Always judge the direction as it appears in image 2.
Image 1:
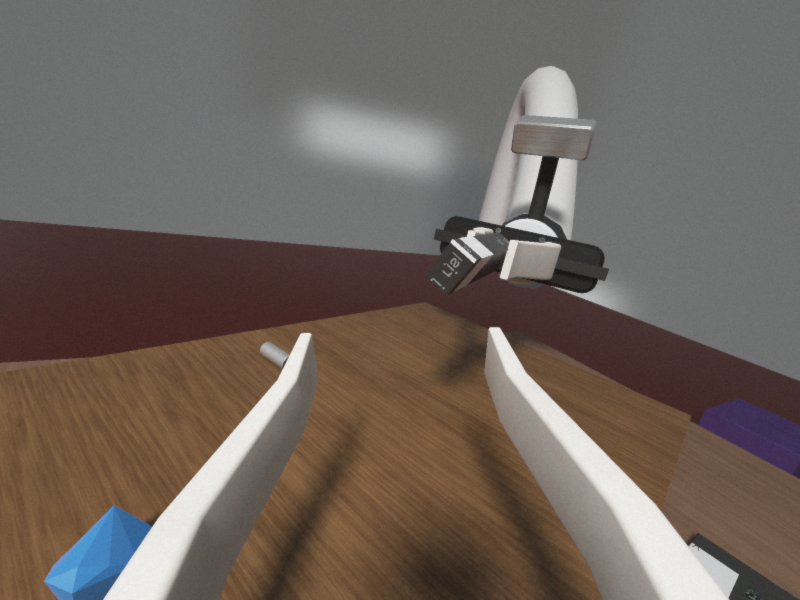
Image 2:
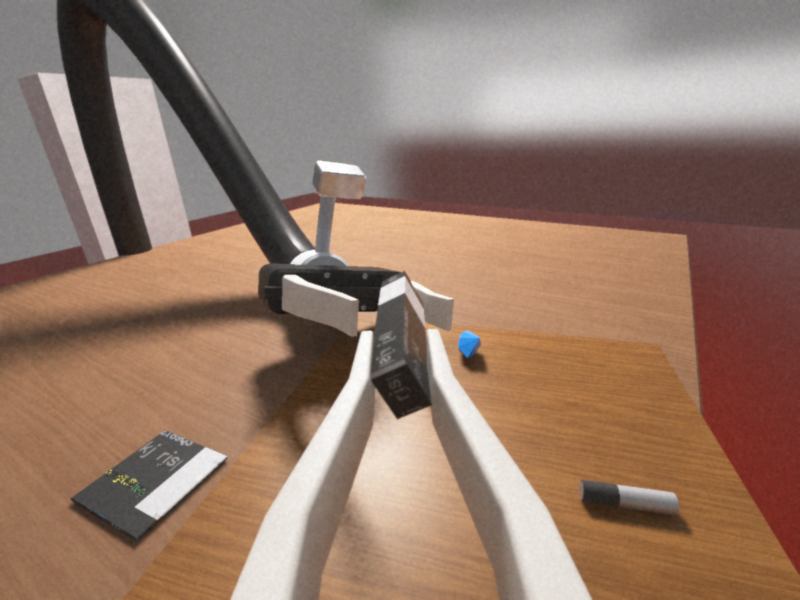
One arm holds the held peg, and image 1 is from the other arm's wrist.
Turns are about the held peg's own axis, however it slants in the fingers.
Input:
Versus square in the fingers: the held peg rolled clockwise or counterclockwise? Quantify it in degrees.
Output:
Counterclockwise, 26.7°
